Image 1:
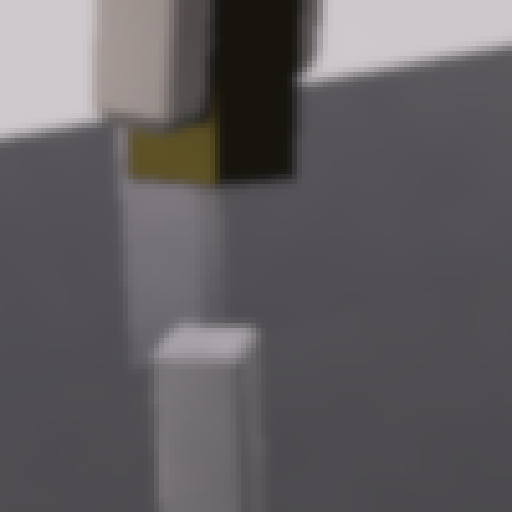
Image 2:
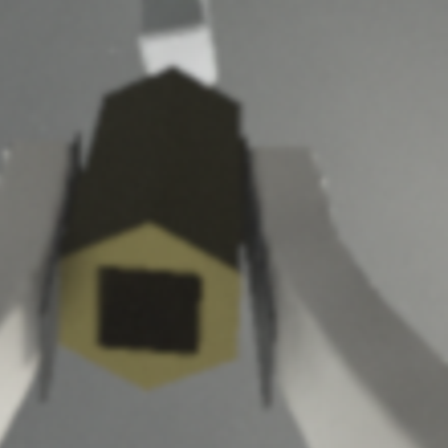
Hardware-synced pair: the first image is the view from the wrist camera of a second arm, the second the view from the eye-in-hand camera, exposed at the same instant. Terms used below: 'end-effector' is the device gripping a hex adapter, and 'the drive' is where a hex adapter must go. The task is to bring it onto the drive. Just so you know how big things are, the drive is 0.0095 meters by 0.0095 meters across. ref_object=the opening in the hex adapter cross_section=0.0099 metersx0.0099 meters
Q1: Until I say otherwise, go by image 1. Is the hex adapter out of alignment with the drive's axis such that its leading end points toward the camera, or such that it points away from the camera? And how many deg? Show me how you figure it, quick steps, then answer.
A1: If it were straight, the hex adapter would be seen about 77° from end-on
It's seen about 81° from end-on
Its tail end leans 81 - 77 = 4° away from the camera, so its leading end points toward the camera
Answer: 4° toward
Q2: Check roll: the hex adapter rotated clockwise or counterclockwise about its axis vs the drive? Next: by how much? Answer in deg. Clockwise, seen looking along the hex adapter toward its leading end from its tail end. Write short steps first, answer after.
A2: Across its leading end, its midline runs from [130, 165] to [290, 181]
Matched to the drive, that would run from [122, 168] to [297, 177]
So it's rolled about 13° clockwise
Answer: 13° clockwise
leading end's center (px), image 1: [208, 172]
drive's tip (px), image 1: [205, 338]
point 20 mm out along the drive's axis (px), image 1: [197, 151]
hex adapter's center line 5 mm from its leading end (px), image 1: [210, 123]
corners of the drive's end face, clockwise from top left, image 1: [178, 325], [251, 328], [234, 353], [158, 350]
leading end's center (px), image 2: [171, 132]
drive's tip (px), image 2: [178, 61]
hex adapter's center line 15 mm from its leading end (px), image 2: [161, 211]
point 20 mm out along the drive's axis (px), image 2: [183, 147]
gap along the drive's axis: 17.5 mm
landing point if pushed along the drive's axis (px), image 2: [169, 59]
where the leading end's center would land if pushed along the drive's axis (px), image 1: [215, 335]
